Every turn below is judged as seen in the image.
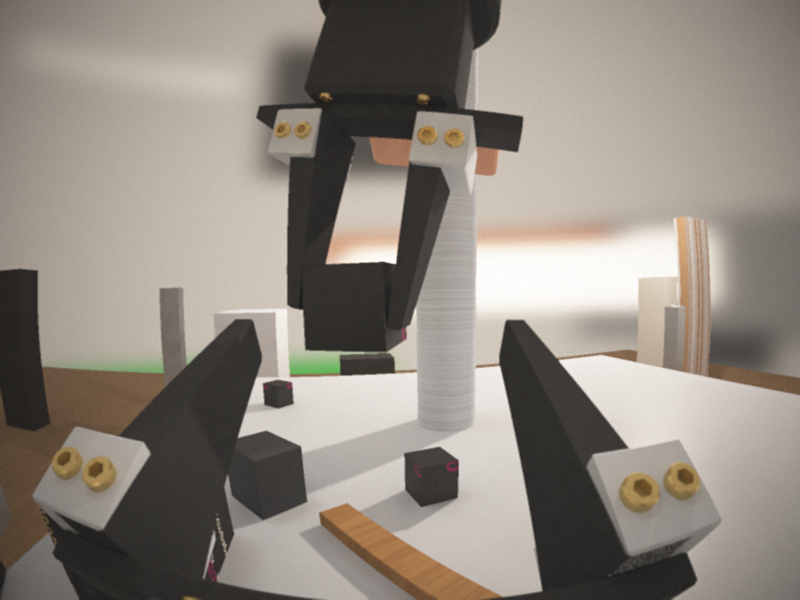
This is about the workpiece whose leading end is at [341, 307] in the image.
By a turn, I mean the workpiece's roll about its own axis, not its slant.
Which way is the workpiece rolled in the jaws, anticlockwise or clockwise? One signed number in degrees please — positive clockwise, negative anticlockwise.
-11
